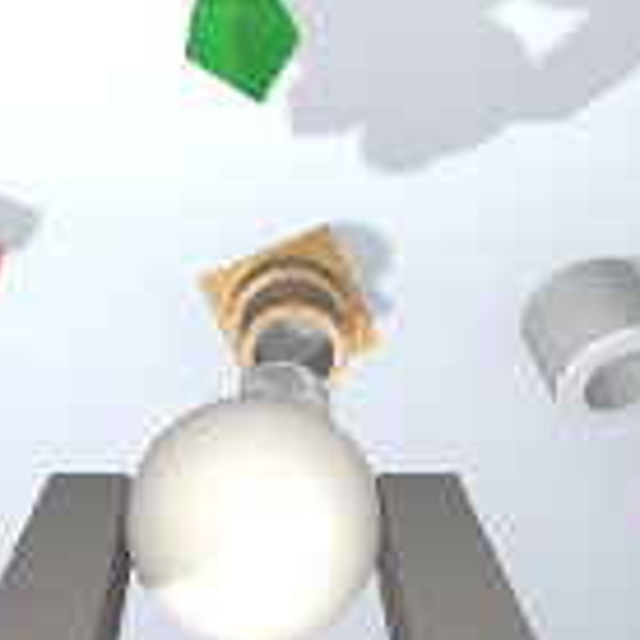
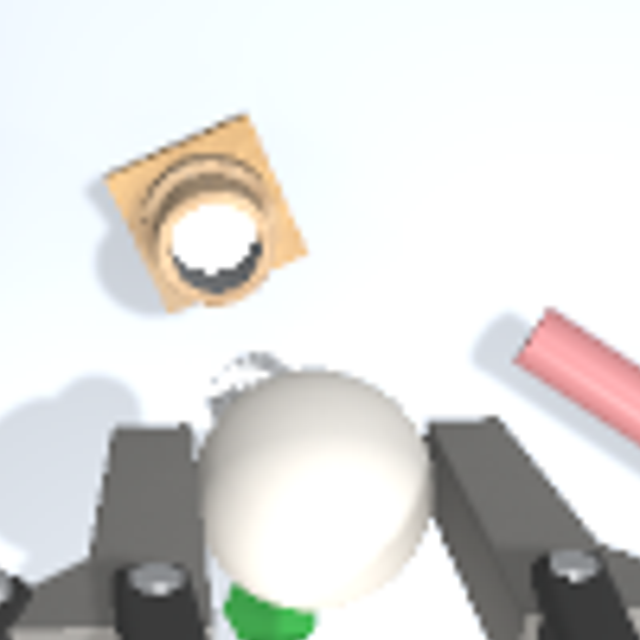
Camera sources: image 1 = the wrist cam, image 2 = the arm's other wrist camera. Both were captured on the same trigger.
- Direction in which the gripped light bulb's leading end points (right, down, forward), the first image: [0.13, -0.41, 0.90]
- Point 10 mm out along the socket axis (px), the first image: [295, 379]
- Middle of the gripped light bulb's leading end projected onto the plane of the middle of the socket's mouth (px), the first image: [276, 303]

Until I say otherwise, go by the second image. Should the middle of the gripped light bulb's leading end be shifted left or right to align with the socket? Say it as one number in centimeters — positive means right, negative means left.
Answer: -0.09
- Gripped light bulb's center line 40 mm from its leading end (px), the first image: [241, 569]

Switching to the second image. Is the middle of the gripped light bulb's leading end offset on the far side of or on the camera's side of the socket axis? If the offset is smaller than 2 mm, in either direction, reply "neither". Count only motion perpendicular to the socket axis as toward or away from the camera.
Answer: Far side
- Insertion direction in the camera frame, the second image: [0.00, -0.36, 0.93]
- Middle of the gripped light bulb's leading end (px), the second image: [257, 398]
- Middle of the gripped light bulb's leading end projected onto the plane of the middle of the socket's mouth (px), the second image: [235, 308]
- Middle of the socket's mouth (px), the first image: [293, 356]
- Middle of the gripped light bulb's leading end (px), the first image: [282, 405]
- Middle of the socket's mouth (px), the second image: [216, 250]
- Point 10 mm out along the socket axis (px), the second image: [219, 266]

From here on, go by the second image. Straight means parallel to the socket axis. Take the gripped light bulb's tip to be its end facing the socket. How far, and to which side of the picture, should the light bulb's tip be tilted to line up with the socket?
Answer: 7° to the right
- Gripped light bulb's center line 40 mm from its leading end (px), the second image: [334, 523]
